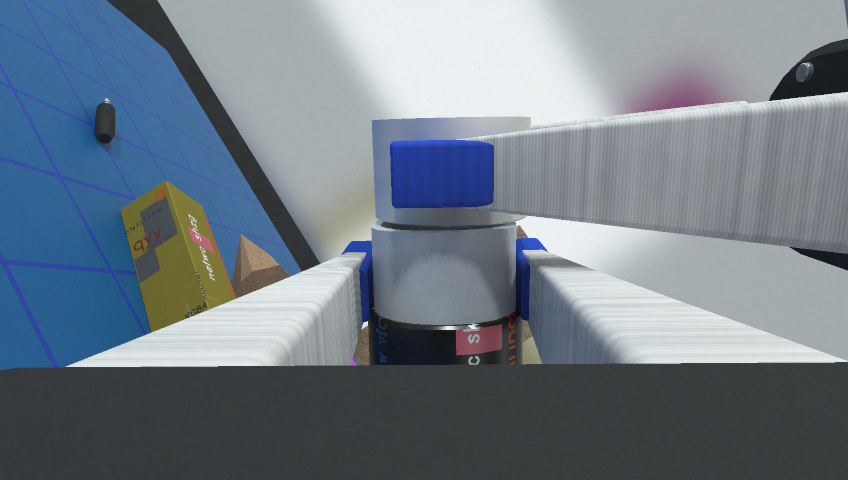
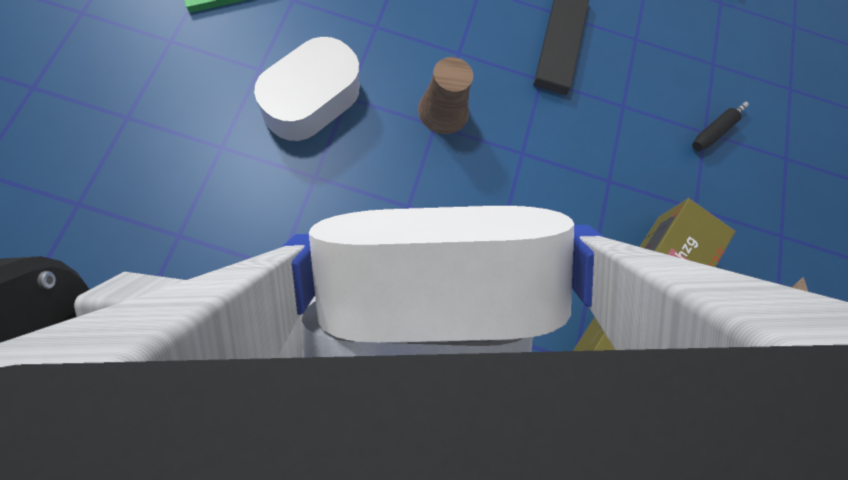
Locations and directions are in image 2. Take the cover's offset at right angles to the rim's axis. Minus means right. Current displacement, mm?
-6.1 mm
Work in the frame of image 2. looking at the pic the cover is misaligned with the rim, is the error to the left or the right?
to the right
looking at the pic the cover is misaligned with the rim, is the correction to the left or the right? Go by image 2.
to the left
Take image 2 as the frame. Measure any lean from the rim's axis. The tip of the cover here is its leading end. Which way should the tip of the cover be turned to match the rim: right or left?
Left
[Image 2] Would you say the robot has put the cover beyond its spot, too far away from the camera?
No
